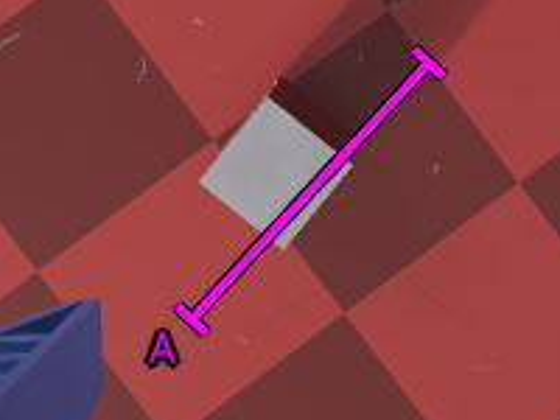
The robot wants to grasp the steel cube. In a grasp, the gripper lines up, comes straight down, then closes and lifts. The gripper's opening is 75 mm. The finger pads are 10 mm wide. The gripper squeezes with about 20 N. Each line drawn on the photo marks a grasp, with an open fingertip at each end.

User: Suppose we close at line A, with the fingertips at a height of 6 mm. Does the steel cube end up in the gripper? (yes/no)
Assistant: yes
